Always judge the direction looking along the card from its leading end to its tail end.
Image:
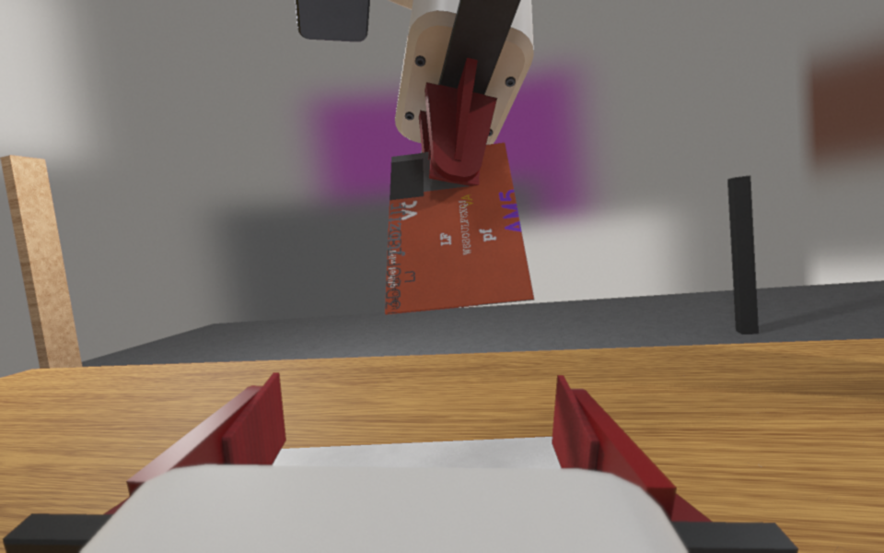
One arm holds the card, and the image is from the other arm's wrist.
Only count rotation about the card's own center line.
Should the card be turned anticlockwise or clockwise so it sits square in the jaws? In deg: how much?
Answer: clockwise, 19 deg
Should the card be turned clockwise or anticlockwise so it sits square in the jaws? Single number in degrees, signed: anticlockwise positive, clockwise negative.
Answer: -19
